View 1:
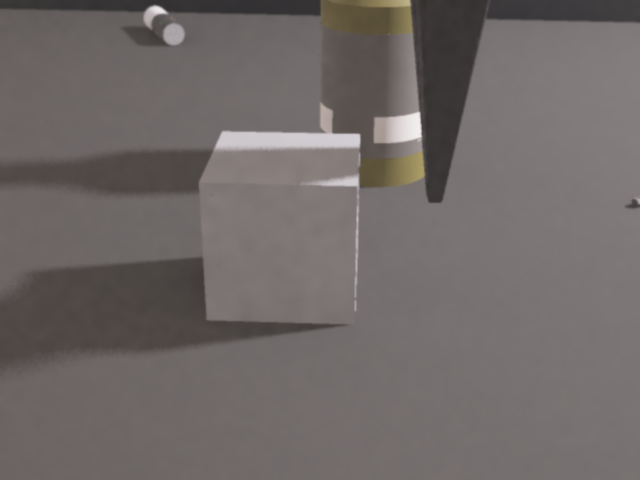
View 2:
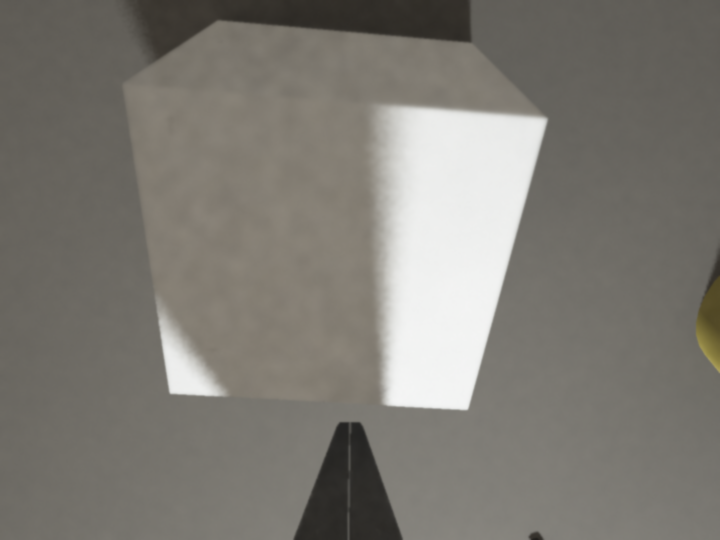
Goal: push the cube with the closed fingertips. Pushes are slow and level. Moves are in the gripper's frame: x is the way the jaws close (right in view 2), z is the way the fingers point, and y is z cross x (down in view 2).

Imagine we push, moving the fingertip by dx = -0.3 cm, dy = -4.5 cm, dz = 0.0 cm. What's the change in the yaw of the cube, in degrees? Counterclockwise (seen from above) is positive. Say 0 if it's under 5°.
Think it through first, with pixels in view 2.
The push goes from [349, 428] to [337, 269].
In view 2, it goes mostly up.
The center of mass is at [334, 202]. Projected to the push's height, it's at [332, 221].
The push's line passes through the center of mass.
Pushing up, through the center of mass, slides it with almost no turn.
Answer: 0
